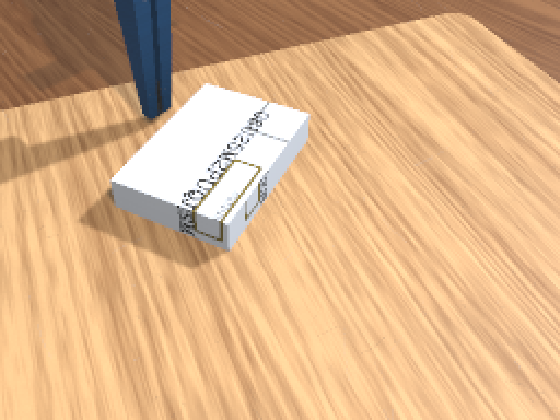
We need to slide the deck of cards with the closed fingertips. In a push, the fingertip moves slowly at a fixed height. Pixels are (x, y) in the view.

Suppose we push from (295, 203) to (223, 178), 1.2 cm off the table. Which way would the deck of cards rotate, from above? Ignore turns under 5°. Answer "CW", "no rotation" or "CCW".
CW
